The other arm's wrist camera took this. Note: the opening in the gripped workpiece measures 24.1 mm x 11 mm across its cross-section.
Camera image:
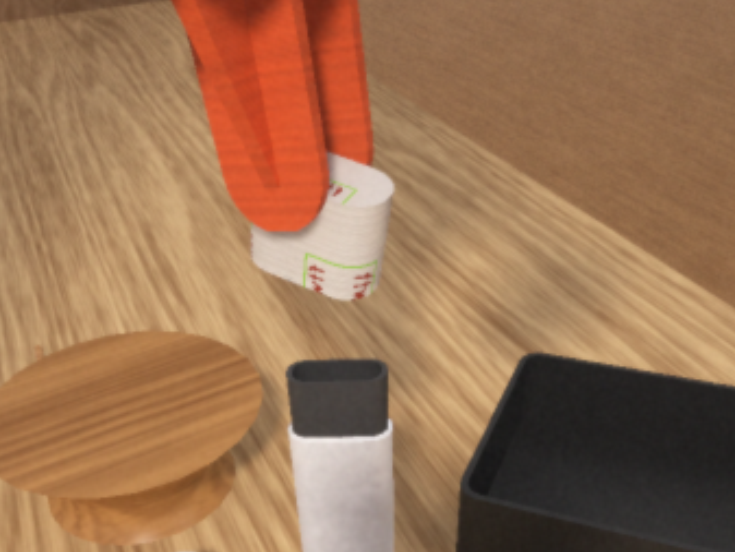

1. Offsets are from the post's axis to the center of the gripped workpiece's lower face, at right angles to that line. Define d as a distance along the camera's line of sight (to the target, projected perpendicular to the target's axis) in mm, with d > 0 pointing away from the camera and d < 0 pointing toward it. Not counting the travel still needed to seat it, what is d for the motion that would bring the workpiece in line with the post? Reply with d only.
-5.4

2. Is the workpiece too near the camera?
No

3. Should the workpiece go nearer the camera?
Yes

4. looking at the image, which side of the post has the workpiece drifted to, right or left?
left

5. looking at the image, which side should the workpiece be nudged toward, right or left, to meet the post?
right

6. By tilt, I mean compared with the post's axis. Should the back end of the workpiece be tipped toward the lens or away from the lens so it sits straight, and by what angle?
Away from the lens, 9.3°

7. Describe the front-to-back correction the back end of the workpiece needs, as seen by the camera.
Leaning away from the camera

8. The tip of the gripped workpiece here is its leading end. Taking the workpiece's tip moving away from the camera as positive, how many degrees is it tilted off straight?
9.3°

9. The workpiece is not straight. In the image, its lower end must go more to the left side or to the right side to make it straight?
right

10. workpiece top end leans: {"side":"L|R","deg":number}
{"side":"R","deg":7.9}

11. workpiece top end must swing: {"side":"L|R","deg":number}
{"side":"L","deg":7.9}

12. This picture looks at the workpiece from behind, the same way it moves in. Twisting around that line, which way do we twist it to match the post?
Counterclockwise.

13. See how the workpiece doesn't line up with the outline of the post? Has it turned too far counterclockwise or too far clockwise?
clockwise

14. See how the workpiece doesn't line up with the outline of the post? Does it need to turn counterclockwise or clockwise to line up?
counterclockwise
